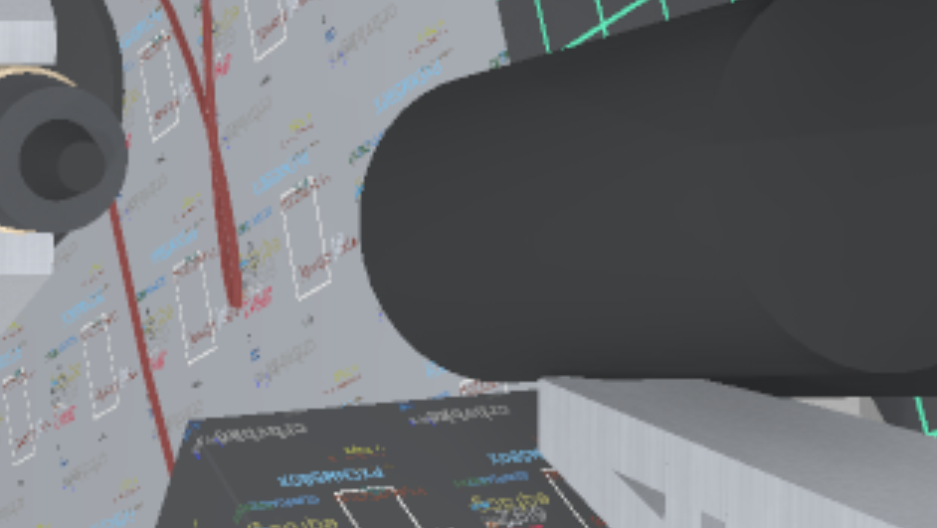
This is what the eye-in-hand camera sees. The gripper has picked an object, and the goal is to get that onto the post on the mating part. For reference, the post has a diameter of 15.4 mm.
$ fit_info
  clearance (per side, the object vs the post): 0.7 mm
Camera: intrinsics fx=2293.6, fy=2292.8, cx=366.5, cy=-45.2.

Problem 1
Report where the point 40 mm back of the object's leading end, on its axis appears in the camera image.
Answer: (874, 169)
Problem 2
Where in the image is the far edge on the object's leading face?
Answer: (625, 259)
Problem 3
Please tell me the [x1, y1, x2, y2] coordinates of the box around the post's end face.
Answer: [57, 141, 105, 191]
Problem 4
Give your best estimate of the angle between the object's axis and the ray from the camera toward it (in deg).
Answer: 29°
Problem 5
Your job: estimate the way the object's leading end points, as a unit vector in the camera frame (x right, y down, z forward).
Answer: [-0.42, 0.18, 0.89]
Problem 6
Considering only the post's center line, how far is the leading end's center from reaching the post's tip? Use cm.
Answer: 6.83 cm
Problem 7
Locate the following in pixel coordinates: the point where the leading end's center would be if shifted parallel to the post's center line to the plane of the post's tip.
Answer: (134, 141)
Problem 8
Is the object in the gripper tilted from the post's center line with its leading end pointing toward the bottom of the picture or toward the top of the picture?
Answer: Down
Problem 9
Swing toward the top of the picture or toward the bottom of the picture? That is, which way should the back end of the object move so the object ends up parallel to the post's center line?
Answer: Down
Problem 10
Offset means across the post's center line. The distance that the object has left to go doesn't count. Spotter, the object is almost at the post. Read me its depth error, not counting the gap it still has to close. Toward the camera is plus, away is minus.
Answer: -4.3 mm
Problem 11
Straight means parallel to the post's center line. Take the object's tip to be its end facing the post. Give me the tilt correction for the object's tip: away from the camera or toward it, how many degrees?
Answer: Toward the camera, 3°
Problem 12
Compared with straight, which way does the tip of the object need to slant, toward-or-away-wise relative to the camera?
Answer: Toward the camera
